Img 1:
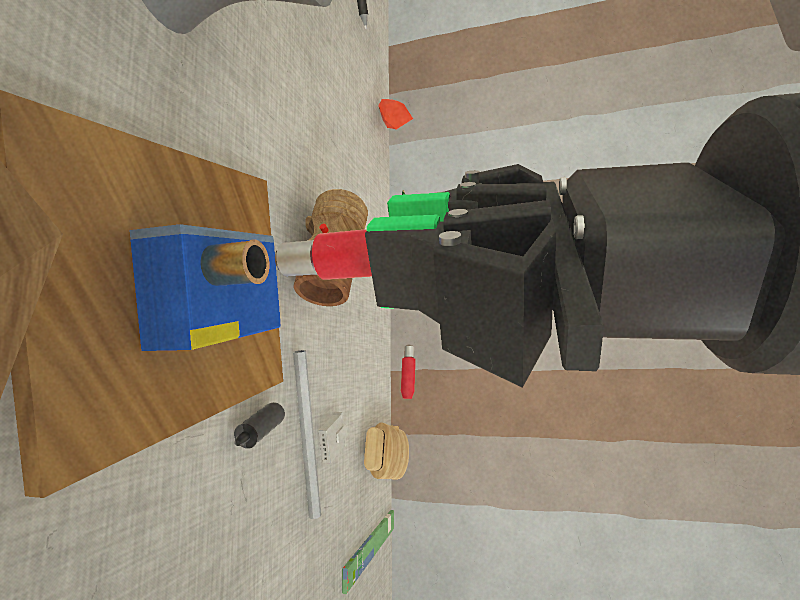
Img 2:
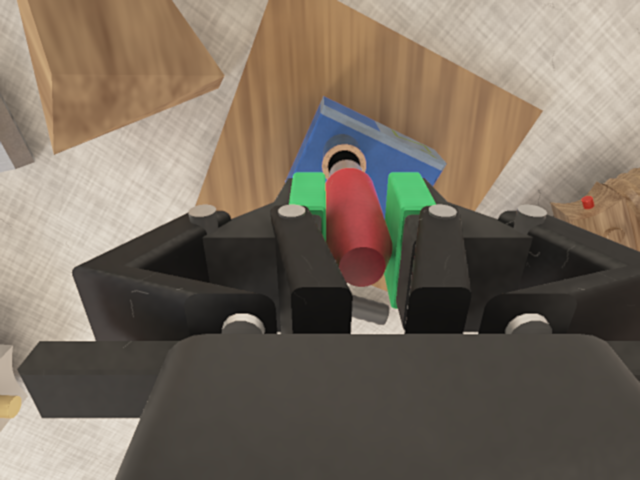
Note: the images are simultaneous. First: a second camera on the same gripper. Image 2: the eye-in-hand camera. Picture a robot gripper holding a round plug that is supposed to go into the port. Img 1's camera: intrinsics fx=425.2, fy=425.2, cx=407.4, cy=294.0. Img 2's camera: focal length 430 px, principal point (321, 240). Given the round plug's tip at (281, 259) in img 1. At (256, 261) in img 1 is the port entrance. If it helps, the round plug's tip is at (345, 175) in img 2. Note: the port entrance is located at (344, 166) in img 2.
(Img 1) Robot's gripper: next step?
It's lined up and straight, so slide it straight in.
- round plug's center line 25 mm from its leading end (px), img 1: (357, 253)
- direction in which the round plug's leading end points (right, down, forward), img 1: [-0.97, 0.05, 0.26]
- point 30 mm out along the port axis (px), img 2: (350, 201)
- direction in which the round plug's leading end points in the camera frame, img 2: [-0.01, -0.46, 0.89]
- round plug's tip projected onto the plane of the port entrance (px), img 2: (344, 166)
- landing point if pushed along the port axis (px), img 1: (256, 262)
